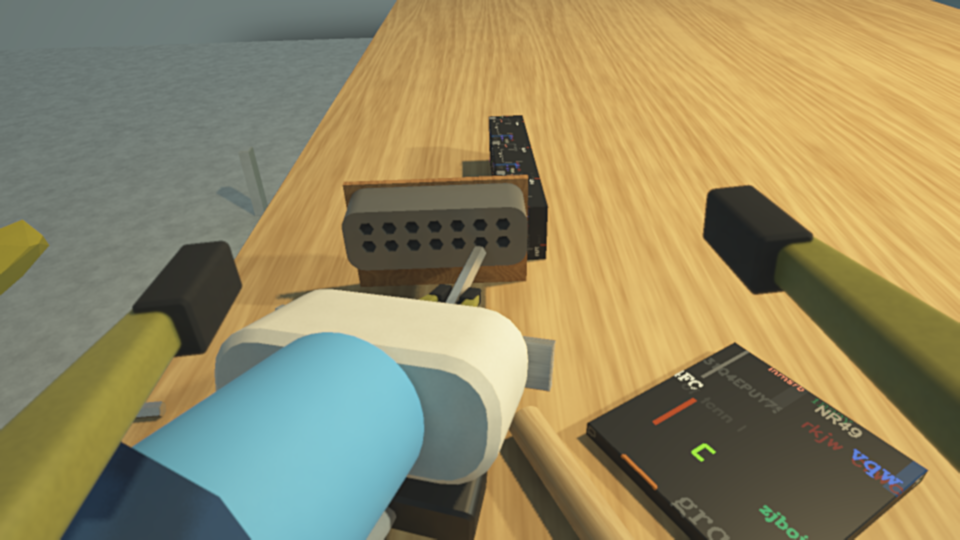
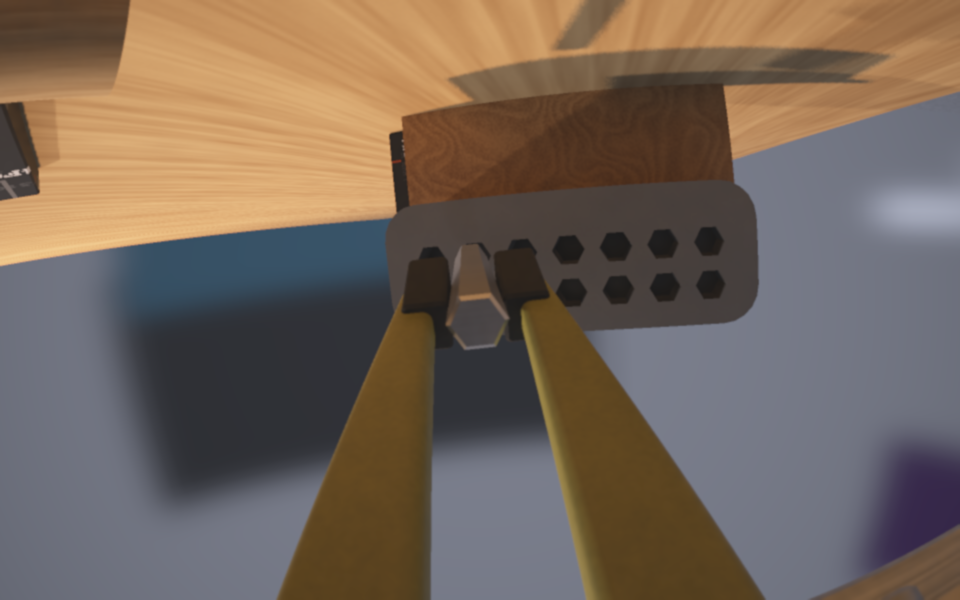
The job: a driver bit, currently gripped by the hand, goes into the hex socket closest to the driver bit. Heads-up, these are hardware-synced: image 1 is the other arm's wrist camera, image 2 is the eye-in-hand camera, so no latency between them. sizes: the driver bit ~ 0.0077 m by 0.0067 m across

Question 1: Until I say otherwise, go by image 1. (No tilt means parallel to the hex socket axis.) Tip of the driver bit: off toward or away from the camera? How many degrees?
Away, 3°
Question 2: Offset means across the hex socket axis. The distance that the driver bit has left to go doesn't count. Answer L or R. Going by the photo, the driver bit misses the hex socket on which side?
L
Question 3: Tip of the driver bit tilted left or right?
Right
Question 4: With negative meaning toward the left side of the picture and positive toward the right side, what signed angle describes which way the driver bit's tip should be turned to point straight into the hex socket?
-15°
